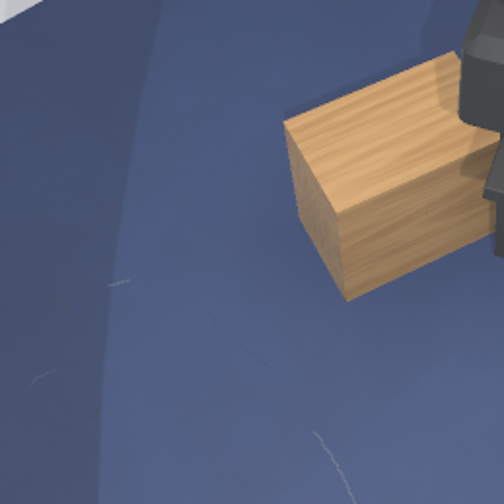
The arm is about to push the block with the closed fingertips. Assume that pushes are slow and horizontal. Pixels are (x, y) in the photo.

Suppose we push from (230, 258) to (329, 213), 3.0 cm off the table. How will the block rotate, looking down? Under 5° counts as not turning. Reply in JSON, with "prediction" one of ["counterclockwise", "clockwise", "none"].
{"prediction": "none"}
